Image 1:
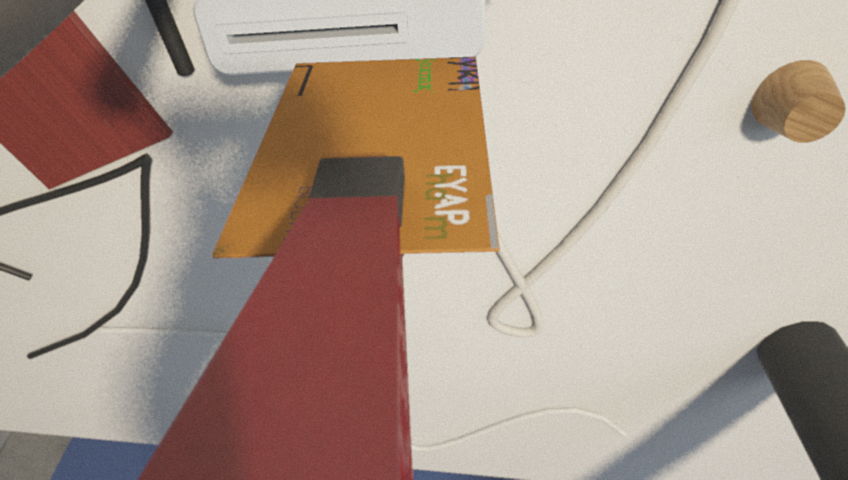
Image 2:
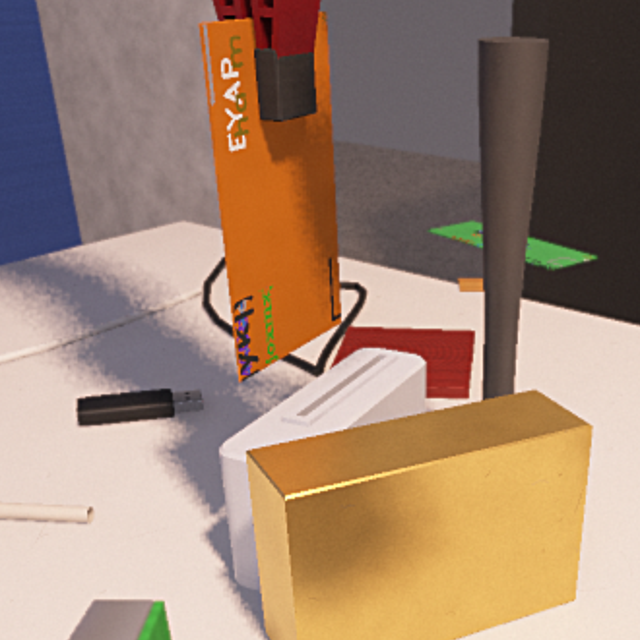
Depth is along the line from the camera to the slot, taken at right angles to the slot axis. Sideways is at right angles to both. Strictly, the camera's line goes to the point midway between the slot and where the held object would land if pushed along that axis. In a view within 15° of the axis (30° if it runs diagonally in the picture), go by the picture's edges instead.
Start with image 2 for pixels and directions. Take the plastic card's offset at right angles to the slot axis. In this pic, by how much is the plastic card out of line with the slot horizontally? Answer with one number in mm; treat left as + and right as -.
+14.8 mm
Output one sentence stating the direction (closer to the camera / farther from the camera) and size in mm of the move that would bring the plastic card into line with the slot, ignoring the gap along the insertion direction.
Move it 20.3 mm farther from the camera.
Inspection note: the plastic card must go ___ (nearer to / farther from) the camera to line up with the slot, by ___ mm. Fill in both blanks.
Farther from, 20.3 mm
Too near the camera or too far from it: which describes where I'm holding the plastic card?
Too near the camera.
